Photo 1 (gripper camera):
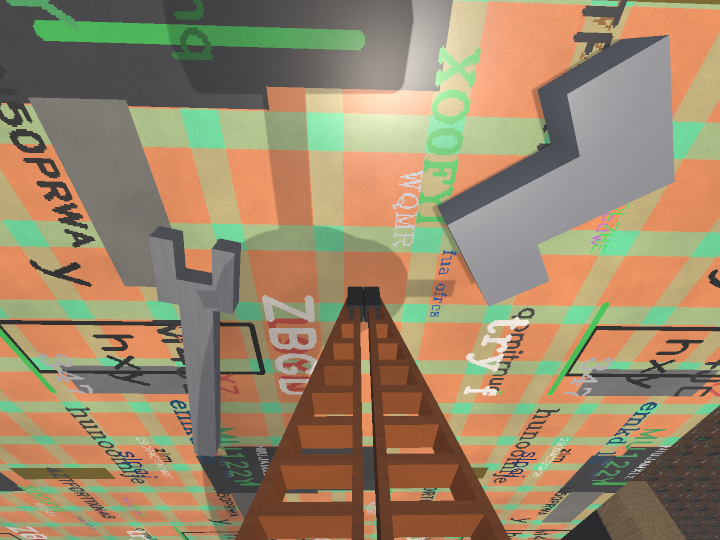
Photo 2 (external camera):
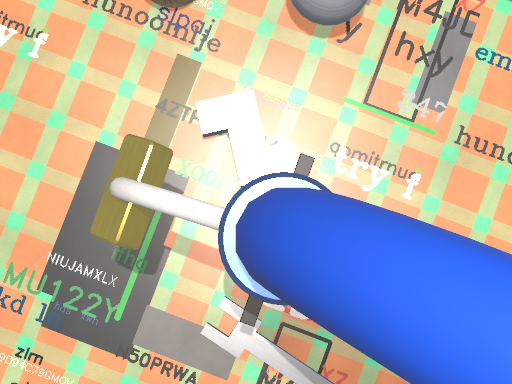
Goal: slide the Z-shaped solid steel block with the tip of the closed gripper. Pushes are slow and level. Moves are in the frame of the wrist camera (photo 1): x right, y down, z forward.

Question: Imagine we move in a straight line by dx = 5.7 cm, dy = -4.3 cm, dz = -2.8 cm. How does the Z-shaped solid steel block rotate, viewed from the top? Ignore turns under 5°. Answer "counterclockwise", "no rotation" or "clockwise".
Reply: clockwise

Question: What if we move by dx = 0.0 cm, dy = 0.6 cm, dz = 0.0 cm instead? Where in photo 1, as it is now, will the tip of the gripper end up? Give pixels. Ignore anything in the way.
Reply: [363, 306]
